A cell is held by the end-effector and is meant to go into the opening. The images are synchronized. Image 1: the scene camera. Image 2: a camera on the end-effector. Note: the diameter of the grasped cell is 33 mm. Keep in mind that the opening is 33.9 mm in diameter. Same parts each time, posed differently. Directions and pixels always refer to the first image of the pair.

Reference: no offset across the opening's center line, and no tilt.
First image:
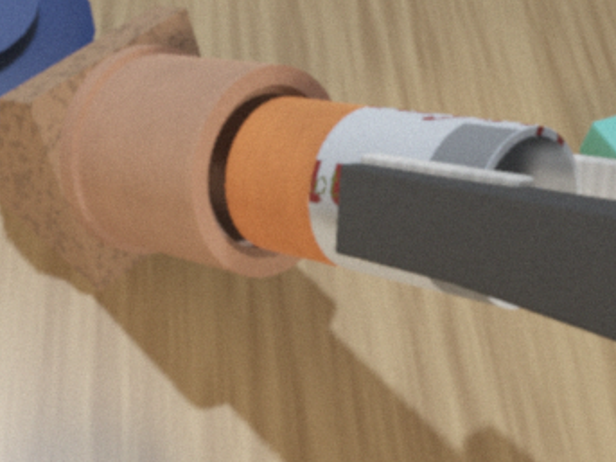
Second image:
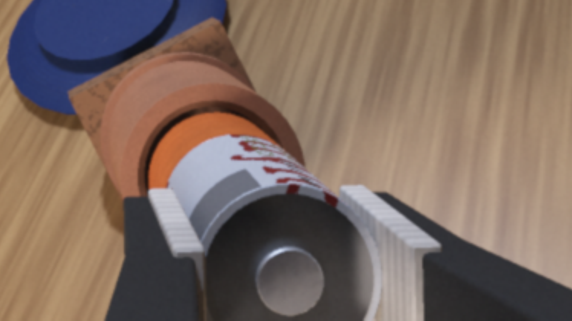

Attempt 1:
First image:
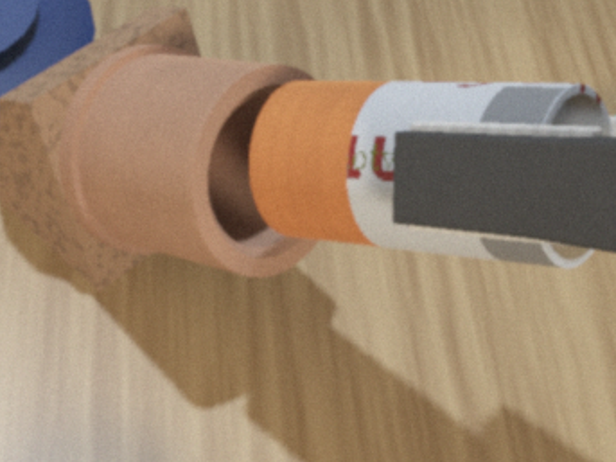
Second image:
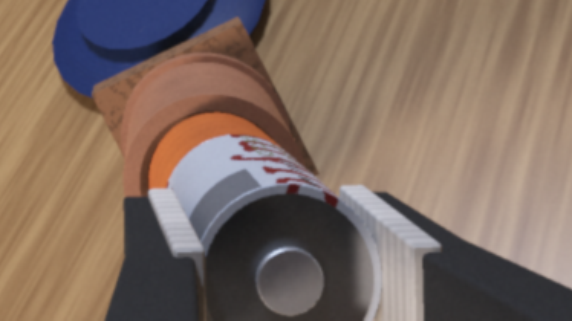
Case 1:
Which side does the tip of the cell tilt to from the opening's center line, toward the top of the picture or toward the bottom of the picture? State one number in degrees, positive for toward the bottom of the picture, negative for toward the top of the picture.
5
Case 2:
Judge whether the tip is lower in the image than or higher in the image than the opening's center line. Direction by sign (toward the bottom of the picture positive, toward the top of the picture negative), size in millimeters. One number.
-3.6
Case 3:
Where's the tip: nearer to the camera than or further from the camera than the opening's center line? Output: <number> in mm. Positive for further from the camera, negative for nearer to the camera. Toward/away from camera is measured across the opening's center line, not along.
-0.8
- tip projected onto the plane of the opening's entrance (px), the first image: [272, 154]
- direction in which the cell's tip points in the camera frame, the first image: [-0.70, -0.07, 0.71]
